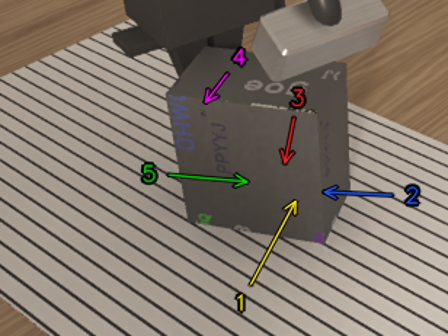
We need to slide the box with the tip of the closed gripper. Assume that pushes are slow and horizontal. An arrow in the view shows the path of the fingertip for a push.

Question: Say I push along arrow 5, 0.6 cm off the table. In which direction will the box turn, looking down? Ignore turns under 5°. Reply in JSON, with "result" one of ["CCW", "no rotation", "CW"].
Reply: {"result": "CW"}

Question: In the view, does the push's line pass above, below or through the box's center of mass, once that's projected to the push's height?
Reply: Above it

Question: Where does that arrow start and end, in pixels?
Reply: From (168, 174) to (246, 181)
